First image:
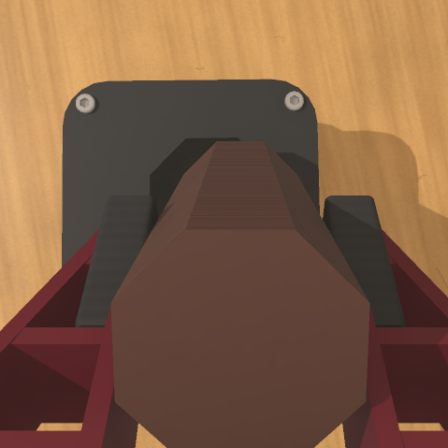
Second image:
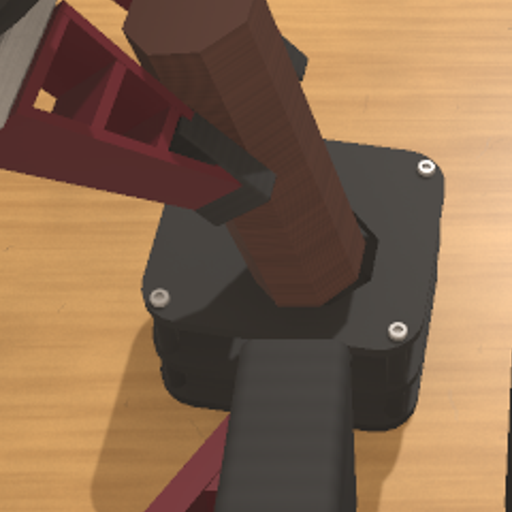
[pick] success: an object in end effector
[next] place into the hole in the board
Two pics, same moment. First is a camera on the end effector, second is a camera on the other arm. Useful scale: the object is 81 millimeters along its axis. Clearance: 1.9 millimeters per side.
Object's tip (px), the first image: (240, 197)
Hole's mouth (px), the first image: (212, 200)
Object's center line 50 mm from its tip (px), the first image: (240, 263)
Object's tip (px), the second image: (310, 261)
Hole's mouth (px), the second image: (314, 251)
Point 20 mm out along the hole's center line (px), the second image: (312, 201)
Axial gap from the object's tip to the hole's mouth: 4.8 mm
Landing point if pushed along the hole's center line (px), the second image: (310, 273)
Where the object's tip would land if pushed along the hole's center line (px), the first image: (240, 199)
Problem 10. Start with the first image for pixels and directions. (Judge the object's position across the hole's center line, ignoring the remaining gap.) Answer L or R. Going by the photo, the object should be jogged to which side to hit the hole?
L
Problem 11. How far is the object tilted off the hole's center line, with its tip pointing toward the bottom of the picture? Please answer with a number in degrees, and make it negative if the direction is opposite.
-15
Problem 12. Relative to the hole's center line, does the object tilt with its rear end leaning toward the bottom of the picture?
Yes
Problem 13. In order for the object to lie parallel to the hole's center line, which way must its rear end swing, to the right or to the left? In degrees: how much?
Right, 1°
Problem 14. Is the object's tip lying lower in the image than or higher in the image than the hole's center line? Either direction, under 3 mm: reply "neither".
neither
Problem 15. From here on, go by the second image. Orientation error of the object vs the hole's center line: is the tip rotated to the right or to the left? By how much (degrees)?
Right, 15°
